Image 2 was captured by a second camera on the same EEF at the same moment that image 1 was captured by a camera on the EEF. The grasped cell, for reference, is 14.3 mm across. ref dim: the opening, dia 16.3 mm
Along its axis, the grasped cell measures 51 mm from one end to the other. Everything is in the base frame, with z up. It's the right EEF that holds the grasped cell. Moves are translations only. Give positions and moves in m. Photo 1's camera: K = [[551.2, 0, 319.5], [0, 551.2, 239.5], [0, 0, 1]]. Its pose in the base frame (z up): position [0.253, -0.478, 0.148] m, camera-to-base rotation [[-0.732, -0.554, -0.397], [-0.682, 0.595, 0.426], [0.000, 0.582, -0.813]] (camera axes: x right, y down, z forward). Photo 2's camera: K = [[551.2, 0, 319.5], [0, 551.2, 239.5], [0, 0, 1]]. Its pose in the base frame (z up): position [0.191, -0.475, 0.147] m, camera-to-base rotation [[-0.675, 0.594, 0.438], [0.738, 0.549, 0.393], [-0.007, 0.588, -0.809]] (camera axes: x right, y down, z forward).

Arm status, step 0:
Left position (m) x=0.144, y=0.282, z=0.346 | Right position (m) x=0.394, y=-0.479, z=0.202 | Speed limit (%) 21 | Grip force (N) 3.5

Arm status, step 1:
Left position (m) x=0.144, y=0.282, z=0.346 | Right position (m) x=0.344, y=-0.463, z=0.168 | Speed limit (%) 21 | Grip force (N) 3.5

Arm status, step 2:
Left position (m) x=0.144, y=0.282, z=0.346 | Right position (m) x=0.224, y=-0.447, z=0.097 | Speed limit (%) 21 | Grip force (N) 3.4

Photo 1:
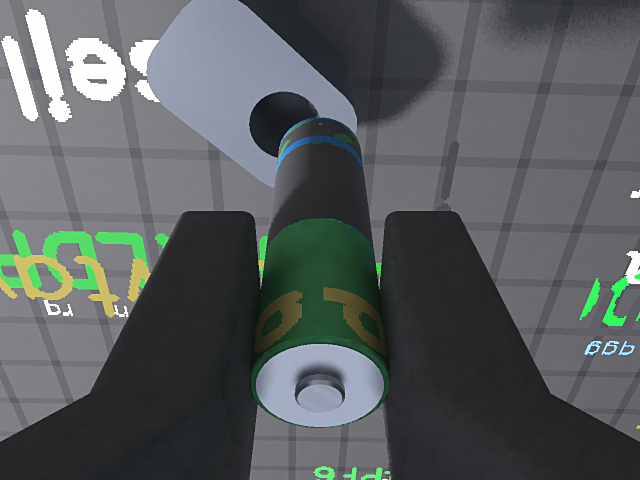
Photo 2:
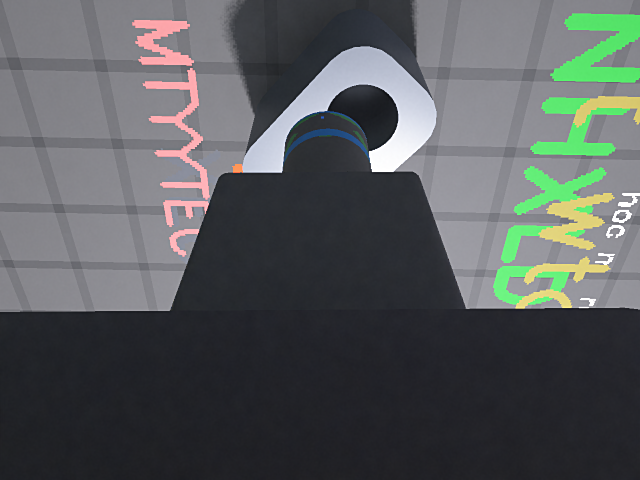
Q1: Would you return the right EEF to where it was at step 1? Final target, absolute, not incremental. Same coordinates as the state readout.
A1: x=0.344, y=-0.463, z=0.168
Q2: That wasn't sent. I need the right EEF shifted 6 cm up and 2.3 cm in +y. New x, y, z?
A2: x=0.224, y=-0.424, z=0.157
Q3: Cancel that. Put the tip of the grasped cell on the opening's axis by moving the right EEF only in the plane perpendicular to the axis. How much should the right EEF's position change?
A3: x=0.000, y=0.011, z=0.000
